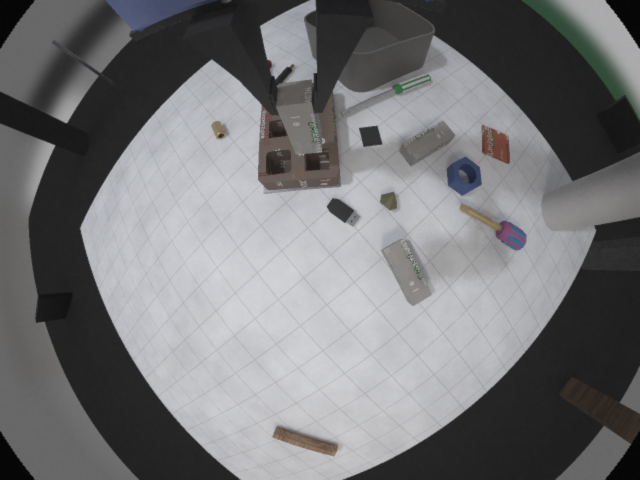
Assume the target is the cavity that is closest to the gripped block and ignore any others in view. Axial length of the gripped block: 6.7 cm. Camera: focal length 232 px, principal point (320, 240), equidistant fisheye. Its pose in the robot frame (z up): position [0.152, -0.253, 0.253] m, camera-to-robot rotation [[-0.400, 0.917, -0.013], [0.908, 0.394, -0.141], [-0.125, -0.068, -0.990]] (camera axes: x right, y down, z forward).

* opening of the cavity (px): (317, 158)
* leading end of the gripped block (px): (309, 142)
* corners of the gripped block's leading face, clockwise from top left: (296, 133), (321, 131), (322, 152), (295, 154)
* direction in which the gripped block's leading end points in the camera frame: [0.11, 0.16, 0.98]
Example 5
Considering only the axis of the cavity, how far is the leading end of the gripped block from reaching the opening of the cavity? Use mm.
Hard to tell from this far: roughly 11 to 37 mm. A closer look would settle it.
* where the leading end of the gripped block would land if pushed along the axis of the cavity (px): (311, 157)
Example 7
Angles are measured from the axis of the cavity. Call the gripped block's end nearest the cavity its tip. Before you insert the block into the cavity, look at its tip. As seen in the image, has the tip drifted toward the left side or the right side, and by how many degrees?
The right side, 3 degrees
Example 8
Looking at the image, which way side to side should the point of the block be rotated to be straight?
Left
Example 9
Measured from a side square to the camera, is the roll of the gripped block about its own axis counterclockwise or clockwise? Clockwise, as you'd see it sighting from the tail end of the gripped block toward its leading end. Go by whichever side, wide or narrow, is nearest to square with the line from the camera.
clockwise
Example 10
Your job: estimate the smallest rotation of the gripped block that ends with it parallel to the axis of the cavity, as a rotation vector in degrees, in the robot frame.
[-5, 3, 0]
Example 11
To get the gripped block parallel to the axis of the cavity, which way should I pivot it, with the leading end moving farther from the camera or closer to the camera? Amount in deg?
farther, 5°
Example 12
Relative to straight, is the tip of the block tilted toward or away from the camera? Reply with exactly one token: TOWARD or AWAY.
TOWARD
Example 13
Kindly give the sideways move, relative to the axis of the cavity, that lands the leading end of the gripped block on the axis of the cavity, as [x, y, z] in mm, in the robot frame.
[-0.6, 5.7, -0.4]
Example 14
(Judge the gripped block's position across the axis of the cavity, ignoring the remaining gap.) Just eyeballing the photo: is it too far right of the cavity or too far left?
It's too far left.
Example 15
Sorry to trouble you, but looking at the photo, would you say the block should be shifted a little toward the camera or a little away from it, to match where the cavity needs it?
toward
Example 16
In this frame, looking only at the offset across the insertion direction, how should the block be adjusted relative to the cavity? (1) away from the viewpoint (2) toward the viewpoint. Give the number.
2
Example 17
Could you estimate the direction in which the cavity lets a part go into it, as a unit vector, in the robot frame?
[0.03, -0.07, -1.00]
